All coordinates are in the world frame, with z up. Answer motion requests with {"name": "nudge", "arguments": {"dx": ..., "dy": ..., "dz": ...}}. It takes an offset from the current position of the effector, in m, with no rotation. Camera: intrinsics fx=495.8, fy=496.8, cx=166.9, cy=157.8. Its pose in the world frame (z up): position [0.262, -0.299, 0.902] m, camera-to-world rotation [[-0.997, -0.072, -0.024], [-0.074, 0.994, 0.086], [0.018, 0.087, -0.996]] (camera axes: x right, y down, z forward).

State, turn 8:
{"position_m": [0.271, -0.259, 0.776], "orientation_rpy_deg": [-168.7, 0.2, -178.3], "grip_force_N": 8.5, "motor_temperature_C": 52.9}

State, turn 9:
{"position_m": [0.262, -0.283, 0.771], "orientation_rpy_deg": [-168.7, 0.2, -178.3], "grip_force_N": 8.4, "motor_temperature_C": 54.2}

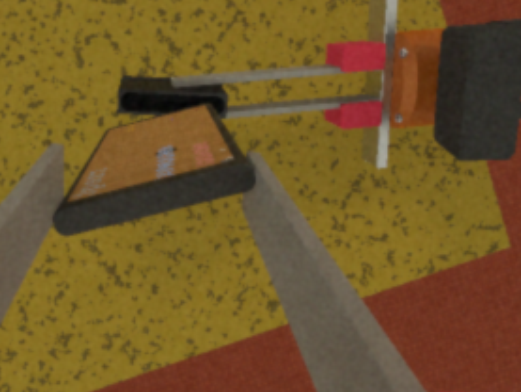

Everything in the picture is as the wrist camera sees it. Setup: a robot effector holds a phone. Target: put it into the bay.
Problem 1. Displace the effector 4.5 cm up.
{"name": "nudge", "arguments": {"dx": 0.000, "dy": 0.000, "dz": 0.045}}

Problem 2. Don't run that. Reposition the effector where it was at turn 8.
{"name": "nudge", "arguments": {"dx": 0.009, "dy": 0.024, "dz": 0.005}}

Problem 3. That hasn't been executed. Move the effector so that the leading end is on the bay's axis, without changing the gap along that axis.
{"name": "nudge", "arguments": {"dx": -0.006, "dy": -0.004, "dz": 0.001}}

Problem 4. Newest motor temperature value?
54.2 C
